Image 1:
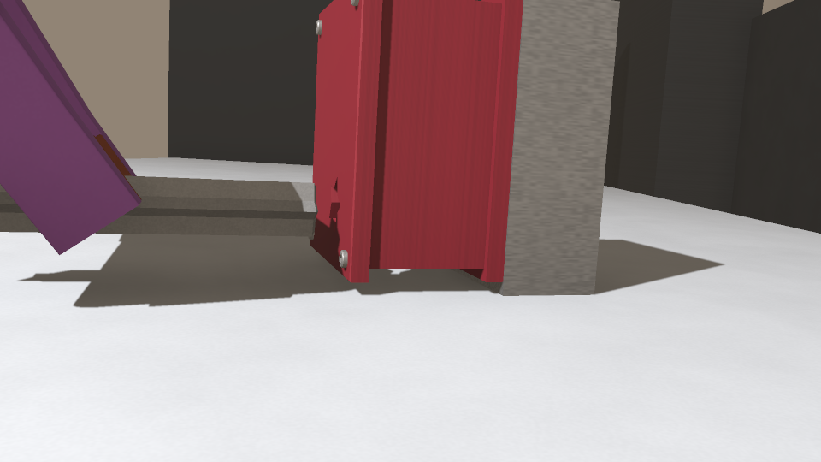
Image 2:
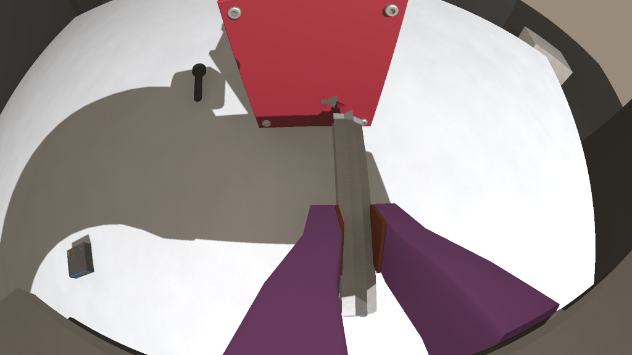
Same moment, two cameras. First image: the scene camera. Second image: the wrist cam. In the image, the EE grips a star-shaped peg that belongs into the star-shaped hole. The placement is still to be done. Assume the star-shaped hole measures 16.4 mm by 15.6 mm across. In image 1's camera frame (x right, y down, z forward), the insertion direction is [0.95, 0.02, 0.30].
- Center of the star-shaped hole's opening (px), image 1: (334, 203)
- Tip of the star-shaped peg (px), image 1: (314, 209)
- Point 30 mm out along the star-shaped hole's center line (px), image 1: (228, 200)
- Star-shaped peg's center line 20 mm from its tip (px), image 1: (241, 207)
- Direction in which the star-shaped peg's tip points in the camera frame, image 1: [0.95, 0.02, 0.30]
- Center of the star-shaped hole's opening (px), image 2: (330, 105)
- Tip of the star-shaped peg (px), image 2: (345, 117)
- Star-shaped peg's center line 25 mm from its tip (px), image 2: (349, 162)
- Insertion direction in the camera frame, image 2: [-0.01, -0.92, 0.39]
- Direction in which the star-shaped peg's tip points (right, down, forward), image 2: [-0.01, -0.92, 0.39]
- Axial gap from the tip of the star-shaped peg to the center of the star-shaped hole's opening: 7.1 mm
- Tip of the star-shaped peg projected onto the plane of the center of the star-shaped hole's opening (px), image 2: (344, 107)
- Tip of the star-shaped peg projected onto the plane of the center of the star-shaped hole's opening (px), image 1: (339, 209)
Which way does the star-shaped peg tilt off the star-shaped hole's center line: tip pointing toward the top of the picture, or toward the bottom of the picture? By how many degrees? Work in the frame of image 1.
0°
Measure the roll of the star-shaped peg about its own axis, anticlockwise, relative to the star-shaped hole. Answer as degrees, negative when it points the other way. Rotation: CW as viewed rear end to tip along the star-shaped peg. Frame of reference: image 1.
-1
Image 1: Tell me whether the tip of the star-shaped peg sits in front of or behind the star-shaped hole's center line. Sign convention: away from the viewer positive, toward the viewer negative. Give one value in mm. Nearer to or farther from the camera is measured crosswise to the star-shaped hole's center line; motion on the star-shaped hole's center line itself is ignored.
-7.0
